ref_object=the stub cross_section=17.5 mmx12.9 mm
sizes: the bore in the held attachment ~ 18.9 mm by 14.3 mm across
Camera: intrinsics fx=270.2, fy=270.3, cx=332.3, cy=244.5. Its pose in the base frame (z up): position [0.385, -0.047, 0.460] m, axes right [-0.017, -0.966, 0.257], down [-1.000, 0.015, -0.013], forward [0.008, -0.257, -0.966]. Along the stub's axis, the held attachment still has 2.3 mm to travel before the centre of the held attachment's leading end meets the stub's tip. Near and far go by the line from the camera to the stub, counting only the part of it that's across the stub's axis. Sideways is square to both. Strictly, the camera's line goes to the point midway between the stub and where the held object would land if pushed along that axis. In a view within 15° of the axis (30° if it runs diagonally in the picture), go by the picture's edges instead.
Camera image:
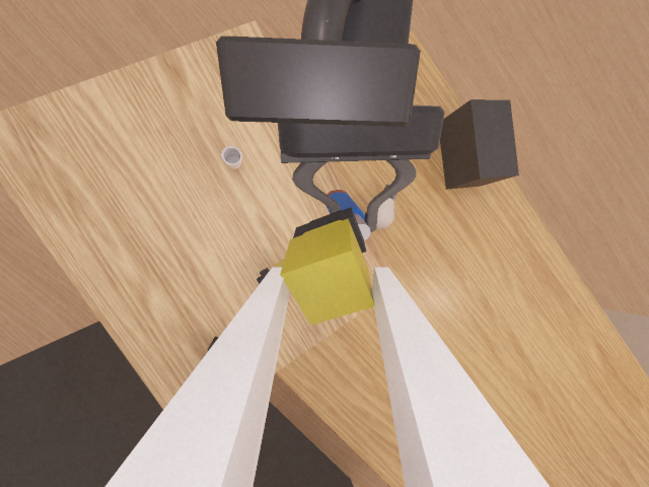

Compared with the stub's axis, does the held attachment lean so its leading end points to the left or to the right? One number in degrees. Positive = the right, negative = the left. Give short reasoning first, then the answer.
Leading end at (330, 227)
50 mm back along its center line: (329, 272)
If it were straight, that would be at (345, 264)
The difference has a component of 17.8 px to the left
At about 2.02 px/mm, that's 17.8 / 2.02 = 8.8 mm
Its rear end leans asin(8.8 / 50) = 10° that way, so its leading end points to the right
Final answer: +10

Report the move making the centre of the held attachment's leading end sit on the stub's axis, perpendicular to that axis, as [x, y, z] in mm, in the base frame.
[-4.6, -19.7, -0.2]

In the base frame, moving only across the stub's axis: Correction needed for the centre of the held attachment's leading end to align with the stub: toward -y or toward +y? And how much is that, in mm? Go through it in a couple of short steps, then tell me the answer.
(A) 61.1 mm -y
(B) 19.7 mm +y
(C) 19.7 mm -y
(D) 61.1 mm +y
Move to the right ≈ 14.5 mm, along [0.45, -0.84, 0.29]
Move further from the camera ≈ 14.1 mm, along [-0.79, -0.53, -0.32]
y: 14.5 × -0.84 + 14.1 × -0.53 = -19.7 mm
Final answer: C

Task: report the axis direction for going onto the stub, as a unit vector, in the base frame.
[0.42, -0.09, -0.90]

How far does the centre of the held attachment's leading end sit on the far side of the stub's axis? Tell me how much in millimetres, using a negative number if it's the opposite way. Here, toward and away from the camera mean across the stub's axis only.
-14.1

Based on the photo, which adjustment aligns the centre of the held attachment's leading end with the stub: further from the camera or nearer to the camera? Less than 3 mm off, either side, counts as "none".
Further

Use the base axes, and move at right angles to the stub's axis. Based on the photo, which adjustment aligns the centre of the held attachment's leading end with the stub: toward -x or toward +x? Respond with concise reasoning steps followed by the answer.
Move to the right ≈ 14.5 mm, along [0.45, -0.84, 0.29]
Move further from the camera ≈ 14.1 mm, along [-0.79, -0.53, -0.32]
x: 14.5 × 0.45 + 14.1 × -0.79 = -4.6 mm
Final answer: -x

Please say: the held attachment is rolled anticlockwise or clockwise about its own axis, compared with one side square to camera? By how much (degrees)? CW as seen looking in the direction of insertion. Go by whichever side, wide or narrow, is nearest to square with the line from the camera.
Anticlockwise, 23 deg

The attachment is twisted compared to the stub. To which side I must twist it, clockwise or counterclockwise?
Clockwise

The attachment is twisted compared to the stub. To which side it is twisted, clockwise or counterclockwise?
Counterclockwise

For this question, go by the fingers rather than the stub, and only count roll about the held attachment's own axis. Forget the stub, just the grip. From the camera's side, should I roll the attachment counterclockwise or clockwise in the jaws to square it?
clockwise

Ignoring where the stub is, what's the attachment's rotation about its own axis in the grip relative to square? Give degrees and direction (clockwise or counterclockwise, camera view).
22° counterclockwise
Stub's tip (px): (358, 233)
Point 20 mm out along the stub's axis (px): (365, 245)
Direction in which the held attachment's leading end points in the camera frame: [0.00, -0.50, 0.87]
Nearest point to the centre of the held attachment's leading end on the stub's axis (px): (358, 234)
